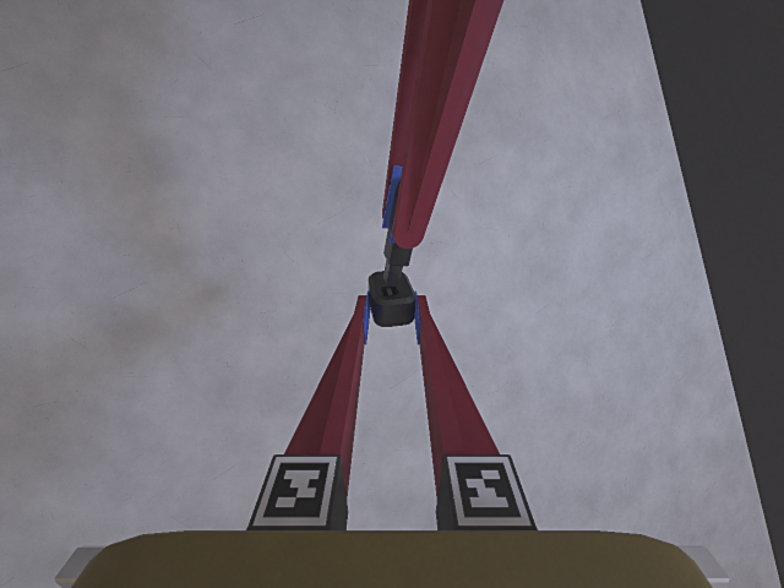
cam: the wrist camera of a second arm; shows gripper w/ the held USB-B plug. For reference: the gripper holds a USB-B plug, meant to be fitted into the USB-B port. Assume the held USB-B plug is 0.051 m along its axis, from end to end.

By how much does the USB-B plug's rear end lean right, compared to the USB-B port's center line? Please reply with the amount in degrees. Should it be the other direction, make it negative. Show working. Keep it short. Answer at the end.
Tip at (391, 281)
10 mm back along its center line: (394, 263)
If it were straight, that would be at (391, 264)
The difference has a component of 3.3 px right
At about 1.99 px/mm, that's 3.3 / 1.99 = 1.7 mm
Its rear end leans asin(1.7 / 10) = 10° that way, so its tip points left
So: 10

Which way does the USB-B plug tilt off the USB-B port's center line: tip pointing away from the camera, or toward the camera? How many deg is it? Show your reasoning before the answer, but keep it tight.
If it were straight, the USB-B plug would be seen about 58° from end-on
It's seen about 63° from end-on
Its rear end leans 63 - 58 = 5° away from the camera, so its tip points toward the camera
So: Toward, 5°

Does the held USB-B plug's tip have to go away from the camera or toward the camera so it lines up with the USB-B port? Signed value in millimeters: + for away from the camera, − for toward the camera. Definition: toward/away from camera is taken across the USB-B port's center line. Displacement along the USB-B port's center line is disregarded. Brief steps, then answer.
Tip at (391, 281), USB-B port at (389, 290)
Gap along the axis ≈ 3.1 mm
Pushed straight in, it lands at (391, 286)
Its miss has a component of 4.4 px away from the camera
Scale that way ≈ 1.07 px/mm
Offset = 4.4 / 1.07 = 4.1 mm
So: -4.1
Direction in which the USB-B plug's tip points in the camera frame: [-0.18, 0.86, 0.48]
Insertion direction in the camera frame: [-0.02, 0.82, 0.57]
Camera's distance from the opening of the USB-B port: 15.8 cm
